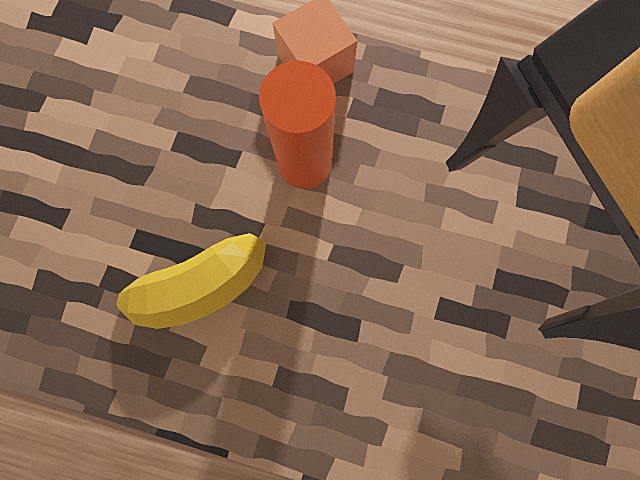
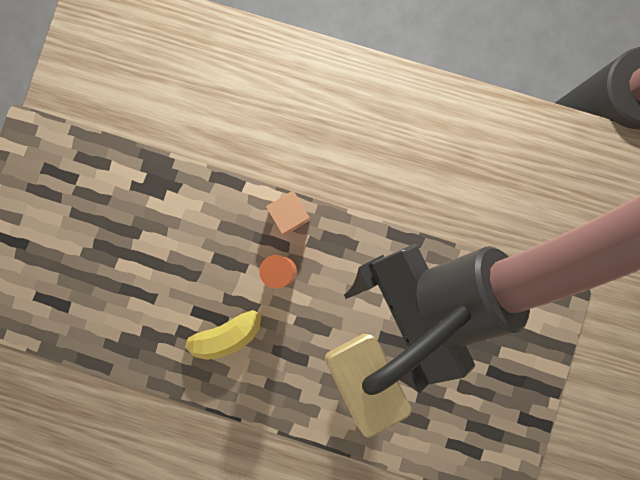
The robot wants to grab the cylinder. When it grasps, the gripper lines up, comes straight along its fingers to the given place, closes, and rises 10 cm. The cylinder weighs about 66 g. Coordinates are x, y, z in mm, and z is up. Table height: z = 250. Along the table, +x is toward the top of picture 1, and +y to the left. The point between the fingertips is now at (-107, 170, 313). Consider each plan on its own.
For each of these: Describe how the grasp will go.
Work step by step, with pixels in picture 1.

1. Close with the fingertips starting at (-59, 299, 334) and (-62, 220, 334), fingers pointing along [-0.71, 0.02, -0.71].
Open fingertips: (207, 127) and (391, 132)
Their height above the table: 84 mm
Way in: clear.
The fingers overlap it by 14 mm from their tips.
Width at the pads: 31 mm
Once gripped, the pads press on it head-on.
Weight: about 66 g
Center of mass: (301, 135)
The pads can hold that.
Answer: It's held firmly, and lifts cleanly.

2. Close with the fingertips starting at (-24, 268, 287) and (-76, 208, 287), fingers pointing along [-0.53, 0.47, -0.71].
Open fingertips: (289, 99) and (402, 193)
Their height above the table: 37 mm
Way in: clear.
The fingers overlap it by 11 mm from their tips.
They only catch its edge, so the first finger pushes it aside.
Answer: A finger catches its edge, and pushes it aside.
